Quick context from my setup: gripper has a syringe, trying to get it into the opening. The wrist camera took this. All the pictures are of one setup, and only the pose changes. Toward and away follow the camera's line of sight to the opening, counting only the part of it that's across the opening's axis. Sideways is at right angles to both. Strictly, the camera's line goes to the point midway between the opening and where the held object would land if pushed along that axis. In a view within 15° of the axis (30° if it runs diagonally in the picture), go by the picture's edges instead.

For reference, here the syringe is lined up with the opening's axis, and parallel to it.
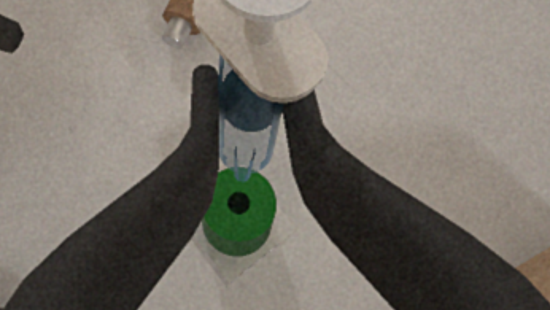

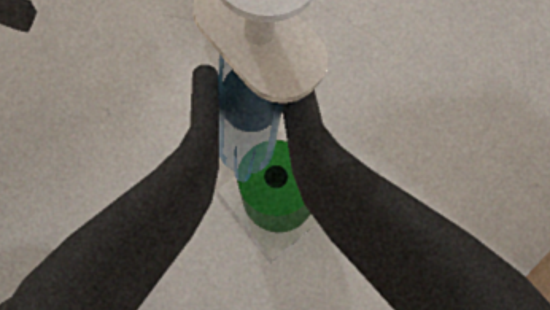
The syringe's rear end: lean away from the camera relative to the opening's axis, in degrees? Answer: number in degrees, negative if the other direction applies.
0
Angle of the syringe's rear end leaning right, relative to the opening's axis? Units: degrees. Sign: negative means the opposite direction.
7
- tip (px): [242, 174]

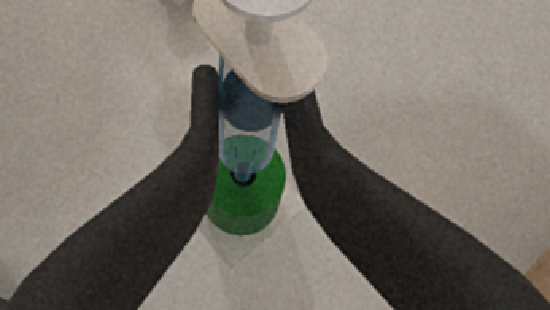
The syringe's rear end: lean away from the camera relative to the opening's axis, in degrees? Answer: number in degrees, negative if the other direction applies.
0
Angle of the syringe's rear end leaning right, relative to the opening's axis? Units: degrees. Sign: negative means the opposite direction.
0
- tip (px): [242, 174]

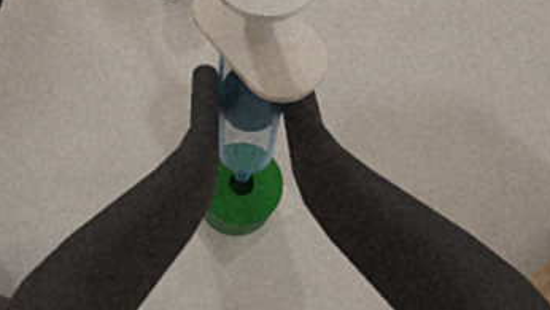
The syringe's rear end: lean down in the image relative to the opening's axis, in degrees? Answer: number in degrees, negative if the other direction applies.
-6
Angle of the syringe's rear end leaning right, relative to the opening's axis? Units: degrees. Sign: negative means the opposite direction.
-3
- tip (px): [242, 174]

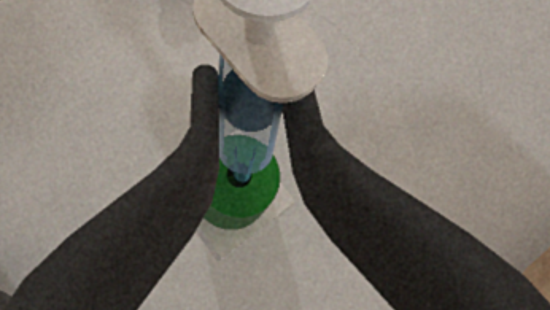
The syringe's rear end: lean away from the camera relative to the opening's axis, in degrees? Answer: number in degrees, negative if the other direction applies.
2
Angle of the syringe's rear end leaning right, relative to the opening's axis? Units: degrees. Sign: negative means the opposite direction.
-7
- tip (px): [242, 174]

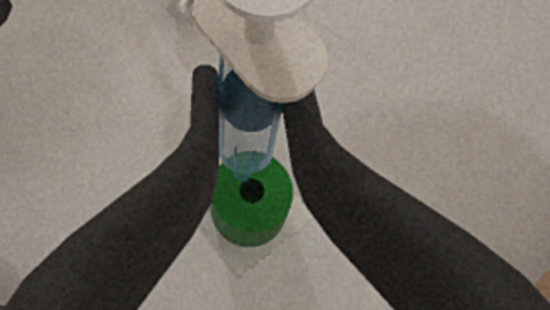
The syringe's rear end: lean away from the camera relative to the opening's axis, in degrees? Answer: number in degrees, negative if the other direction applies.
2
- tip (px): [242, 174]

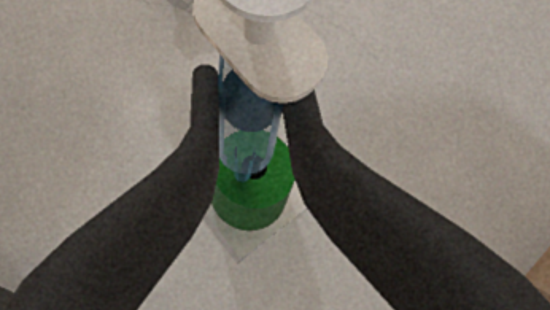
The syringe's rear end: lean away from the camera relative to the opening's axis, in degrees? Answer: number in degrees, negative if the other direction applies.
-3
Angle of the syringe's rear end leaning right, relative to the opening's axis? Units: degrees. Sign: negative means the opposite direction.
-1
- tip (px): [242, 174]

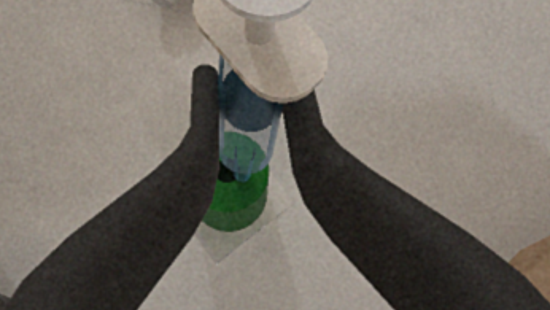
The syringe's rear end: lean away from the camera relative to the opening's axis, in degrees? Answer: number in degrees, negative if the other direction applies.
0
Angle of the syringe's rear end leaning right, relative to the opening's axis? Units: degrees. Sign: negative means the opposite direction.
2
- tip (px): [242, 174]
